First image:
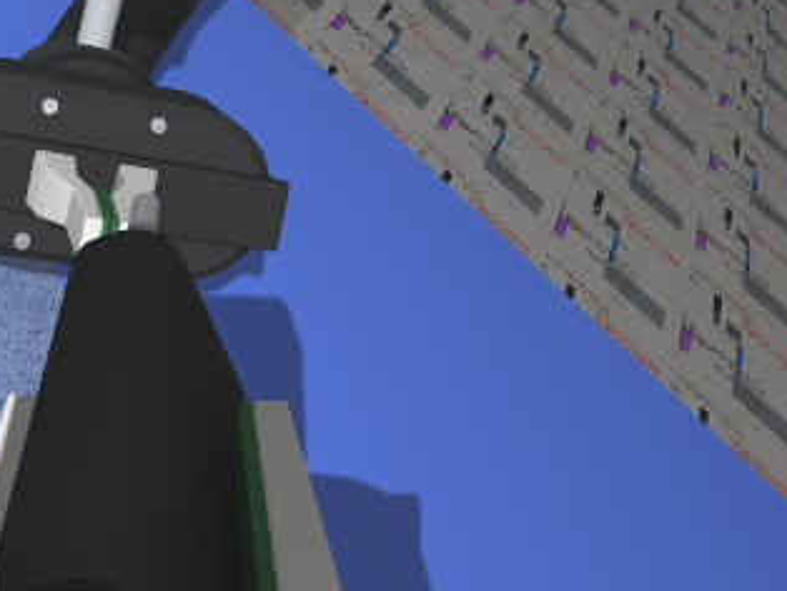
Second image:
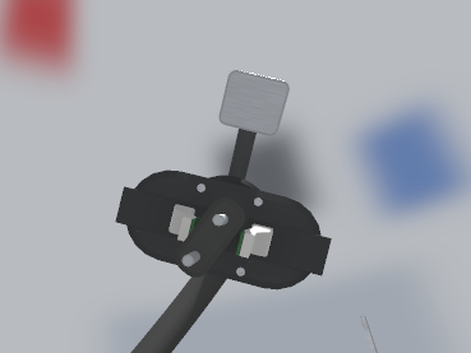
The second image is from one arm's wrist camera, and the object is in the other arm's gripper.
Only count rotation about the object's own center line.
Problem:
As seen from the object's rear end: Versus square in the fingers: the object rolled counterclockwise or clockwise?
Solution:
Counterclockwise
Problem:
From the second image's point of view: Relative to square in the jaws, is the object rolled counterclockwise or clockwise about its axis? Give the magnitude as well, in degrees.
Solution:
23 deg clockwise
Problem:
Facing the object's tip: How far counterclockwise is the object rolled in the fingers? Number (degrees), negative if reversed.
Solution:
-23
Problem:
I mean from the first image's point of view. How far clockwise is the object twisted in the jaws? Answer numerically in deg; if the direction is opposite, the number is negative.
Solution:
-23
